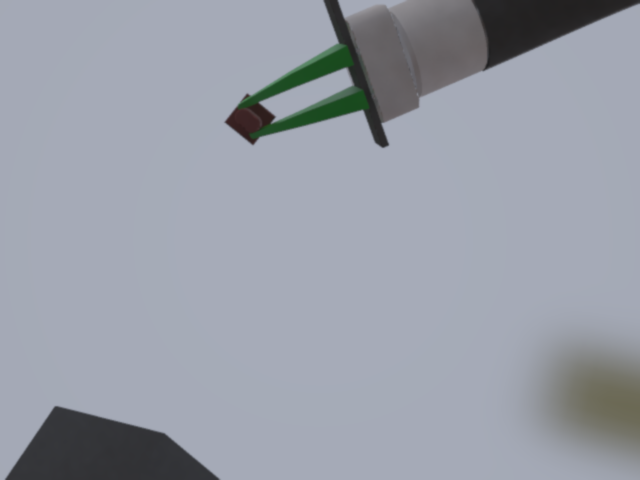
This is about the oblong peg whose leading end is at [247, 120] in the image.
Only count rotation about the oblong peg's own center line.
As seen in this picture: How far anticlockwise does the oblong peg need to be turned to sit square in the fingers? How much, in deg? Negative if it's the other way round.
-29
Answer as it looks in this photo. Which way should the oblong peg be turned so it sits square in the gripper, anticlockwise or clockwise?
Clockwise
